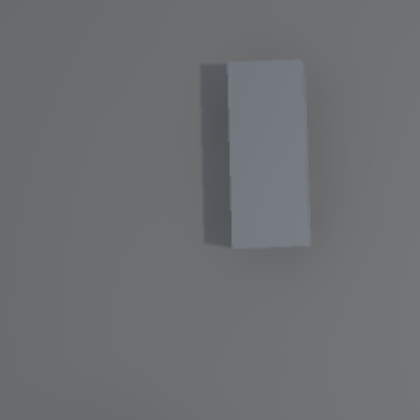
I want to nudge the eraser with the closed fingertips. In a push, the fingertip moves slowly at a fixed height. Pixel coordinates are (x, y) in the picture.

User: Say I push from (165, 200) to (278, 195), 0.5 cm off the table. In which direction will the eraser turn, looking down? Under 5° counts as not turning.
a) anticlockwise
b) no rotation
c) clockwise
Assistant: a

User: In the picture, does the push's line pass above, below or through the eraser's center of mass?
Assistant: Below it

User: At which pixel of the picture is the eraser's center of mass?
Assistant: (270, 156)

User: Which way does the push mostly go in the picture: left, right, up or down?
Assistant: right
